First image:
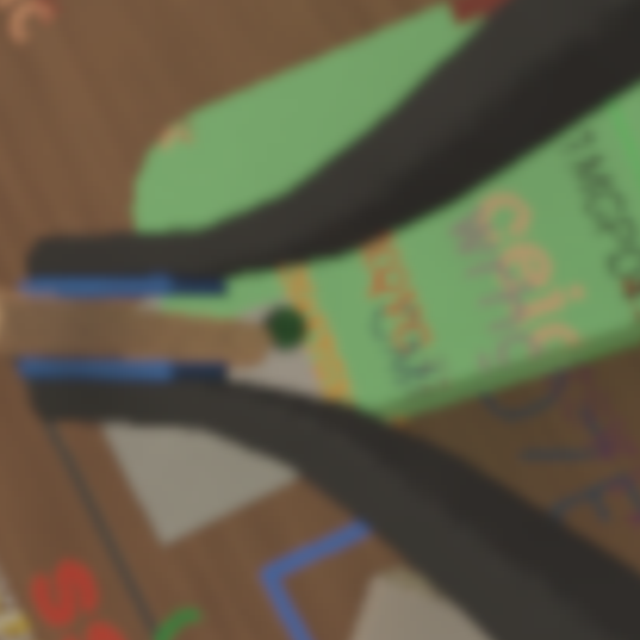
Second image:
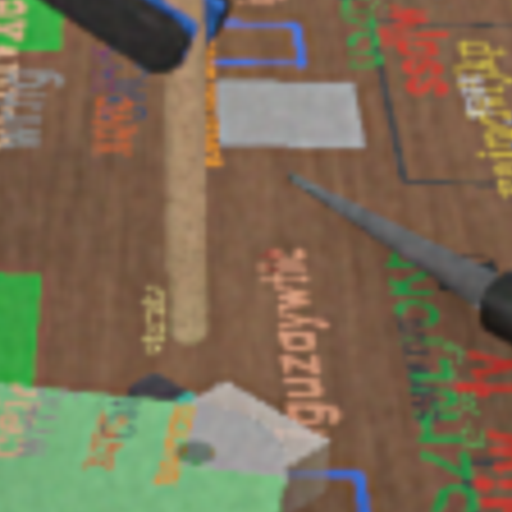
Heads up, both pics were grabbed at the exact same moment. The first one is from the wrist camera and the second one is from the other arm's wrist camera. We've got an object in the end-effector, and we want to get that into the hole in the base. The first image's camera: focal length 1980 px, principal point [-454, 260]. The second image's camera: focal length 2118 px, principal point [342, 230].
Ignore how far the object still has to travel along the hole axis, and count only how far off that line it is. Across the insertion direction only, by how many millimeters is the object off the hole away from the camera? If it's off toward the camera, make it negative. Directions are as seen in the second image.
+2.5 mm
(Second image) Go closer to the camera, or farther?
Closer.
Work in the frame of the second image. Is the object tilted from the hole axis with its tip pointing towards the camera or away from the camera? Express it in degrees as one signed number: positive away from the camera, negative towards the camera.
1
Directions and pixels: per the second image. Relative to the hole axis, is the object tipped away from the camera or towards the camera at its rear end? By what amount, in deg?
towards, 1°
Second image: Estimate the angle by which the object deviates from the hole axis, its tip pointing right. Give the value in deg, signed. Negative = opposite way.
3
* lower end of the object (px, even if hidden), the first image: [253, 344]
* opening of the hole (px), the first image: [284, 328]
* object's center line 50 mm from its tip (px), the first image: [26, 324]
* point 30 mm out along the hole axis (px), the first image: [162, 328]
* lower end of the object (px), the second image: [188, 340]
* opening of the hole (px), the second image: [195, 452]
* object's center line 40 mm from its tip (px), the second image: [183, 43]
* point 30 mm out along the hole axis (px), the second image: [205, 243]
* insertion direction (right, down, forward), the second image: [-0.07, 0.86, 0.50]
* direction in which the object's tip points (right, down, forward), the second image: [-0.02, 0.85, 0.52]
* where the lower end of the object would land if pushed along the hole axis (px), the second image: [184, 440]
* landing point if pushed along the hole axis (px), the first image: [308, 343]
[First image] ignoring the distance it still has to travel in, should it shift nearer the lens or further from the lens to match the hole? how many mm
further from the lens, 2.4 mm
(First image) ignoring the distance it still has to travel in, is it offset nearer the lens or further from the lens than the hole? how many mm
nearer the lens, 2.4 mm
